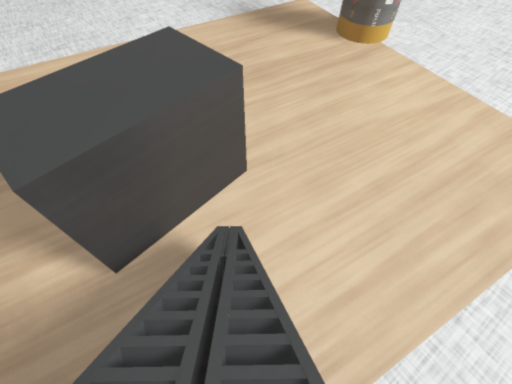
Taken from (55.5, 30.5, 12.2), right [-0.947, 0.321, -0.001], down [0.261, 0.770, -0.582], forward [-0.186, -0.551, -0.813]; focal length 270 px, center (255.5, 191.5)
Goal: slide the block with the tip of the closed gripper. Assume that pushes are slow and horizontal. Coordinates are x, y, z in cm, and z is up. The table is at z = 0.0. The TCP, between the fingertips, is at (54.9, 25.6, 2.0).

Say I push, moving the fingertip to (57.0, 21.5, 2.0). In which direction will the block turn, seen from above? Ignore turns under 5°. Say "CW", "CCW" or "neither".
neither

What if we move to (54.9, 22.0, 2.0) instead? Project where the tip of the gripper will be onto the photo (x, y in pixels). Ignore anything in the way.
(210, 175)

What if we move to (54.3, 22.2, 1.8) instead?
(225, 178)

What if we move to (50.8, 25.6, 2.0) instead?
(320, 212)
